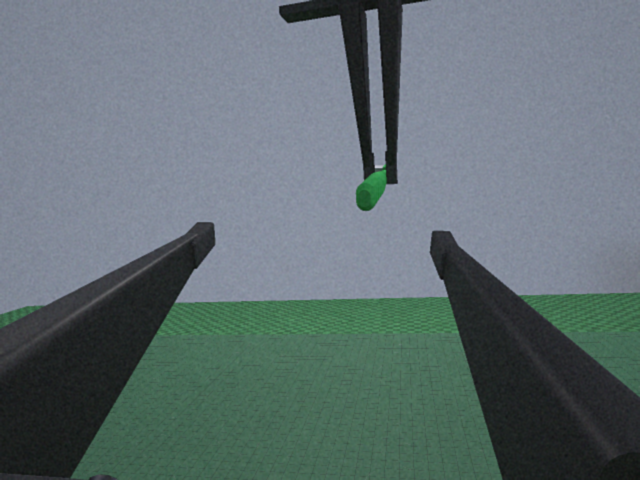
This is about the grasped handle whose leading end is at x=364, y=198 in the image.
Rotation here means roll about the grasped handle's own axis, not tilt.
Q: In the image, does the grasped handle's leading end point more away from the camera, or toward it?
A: toward
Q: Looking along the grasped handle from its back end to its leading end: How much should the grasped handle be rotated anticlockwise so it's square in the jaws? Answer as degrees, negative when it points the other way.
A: -2
